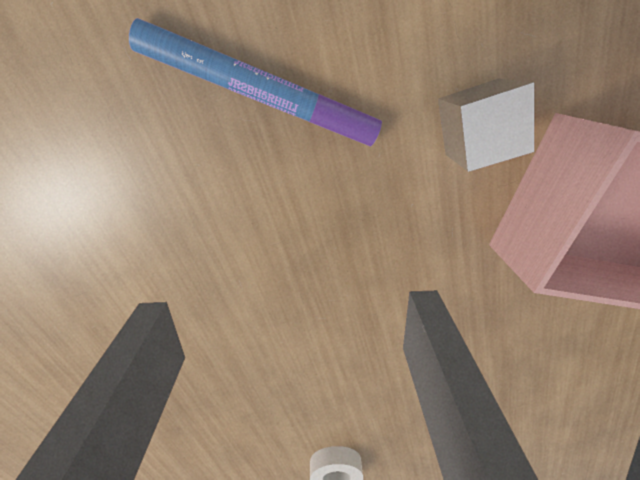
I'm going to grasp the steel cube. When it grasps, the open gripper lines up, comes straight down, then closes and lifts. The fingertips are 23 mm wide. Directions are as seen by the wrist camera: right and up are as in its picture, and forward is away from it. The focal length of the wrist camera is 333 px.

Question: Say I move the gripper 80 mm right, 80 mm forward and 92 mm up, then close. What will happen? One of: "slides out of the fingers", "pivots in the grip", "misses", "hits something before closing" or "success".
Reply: hits something before closing

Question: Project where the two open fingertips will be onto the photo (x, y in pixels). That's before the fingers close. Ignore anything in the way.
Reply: (383, 123) and (512, 118)

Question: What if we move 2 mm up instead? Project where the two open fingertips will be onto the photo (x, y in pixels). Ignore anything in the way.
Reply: (177, 323) and (405, 313)

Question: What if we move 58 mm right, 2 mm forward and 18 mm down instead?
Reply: (363, 385) and (588, 375)

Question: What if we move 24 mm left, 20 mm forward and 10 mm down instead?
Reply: (136, 343) and (327, 335)

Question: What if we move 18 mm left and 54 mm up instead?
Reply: (119, 156) and (347, 147)
